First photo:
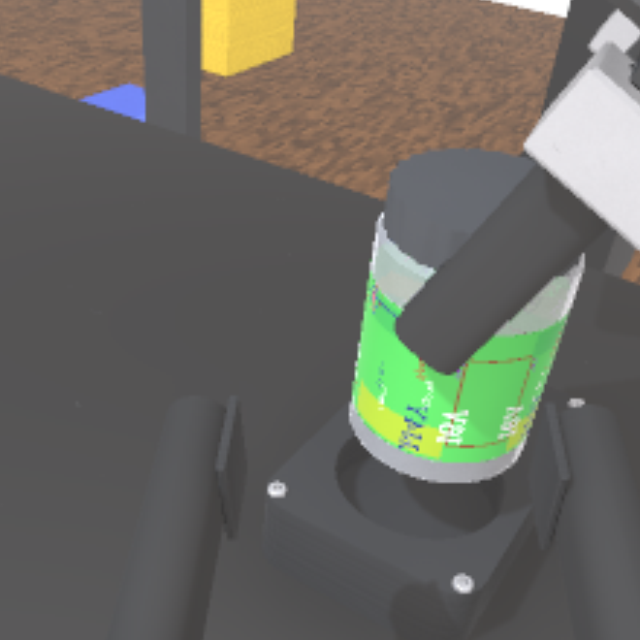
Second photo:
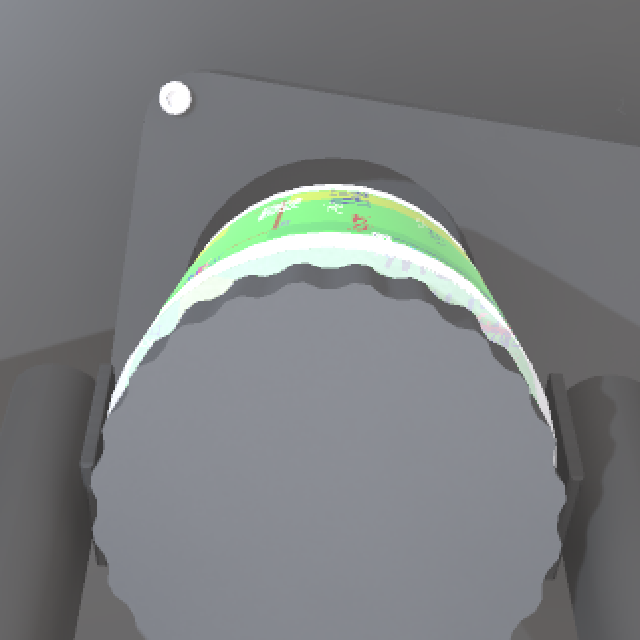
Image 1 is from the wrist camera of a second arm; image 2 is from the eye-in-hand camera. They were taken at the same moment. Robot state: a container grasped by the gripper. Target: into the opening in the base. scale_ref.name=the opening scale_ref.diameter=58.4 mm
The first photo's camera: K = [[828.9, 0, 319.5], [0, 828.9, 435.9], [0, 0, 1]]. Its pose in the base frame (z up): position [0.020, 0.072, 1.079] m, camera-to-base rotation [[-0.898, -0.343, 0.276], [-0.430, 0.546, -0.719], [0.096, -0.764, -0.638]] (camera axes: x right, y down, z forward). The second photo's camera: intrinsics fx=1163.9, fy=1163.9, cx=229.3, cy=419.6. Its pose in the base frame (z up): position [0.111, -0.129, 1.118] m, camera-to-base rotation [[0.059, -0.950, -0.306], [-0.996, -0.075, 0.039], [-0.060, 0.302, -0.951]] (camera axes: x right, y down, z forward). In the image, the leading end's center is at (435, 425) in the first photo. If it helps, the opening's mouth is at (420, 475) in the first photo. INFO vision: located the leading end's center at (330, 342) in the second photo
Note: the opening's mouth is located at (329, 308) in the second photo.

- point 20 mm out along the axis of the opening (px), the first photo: (430, 430)
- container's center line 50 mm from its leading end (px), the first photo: (467, 292)
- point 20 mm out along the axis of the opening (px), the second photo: (332, 332)
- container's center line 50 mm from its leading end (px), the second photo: (326, 430)
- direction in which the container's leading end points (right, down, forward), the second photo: [0.09, -0.31, 0.95]
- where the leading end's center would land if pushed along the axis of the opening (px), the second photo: (328, 314)
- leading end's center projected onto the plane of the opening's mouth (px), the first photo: (423, 477)
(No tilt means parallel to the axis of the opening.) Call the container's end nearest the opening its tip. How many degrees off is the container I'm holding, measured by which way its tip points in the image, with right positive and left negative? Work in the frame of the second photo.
2°
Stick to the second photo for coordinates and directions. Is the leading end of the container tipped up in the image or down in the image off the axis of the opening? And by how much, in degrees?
0 degrees
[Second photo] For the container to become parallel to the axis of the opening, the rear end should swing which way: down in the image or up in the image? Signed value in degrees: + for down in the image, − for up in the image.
0
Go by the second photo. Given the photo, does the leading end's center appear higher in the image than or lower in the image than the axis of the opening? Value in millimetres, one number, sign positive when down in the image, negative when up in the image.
1.2
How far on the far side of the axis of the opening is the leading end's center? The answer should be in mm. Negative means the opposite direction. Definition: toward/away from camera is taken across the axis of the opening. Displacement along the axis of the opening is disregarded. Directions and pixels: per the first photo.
-0.4
